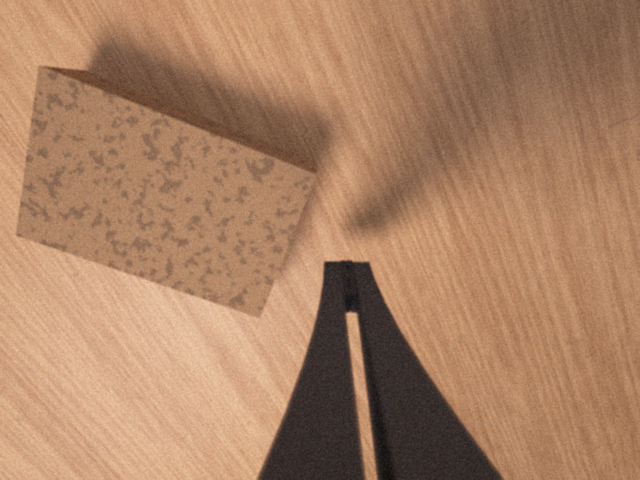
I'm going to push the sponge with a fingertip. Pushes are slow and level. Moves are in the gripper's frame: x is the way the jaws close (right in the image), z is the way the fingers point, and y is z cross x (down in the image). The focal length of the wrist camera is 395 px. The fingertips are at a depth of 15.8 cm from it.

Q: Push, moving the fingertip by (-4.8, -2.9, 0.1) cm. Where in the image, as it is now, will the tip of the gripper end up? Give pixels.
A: (219, 194)

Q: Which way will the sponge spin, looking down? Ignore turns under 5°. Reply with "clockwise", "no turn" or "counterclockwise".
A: counterclockwise

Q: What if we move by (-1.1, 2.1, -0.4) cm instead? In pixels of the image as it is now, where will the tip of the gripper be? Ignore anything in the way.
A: (317, 317)

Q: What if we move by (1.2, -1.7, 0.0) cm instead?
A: (378, 228)

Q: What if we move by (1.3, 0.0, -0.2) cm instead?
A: (380, 270)

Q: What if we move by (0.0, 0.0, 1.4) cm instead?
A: (344, 253)
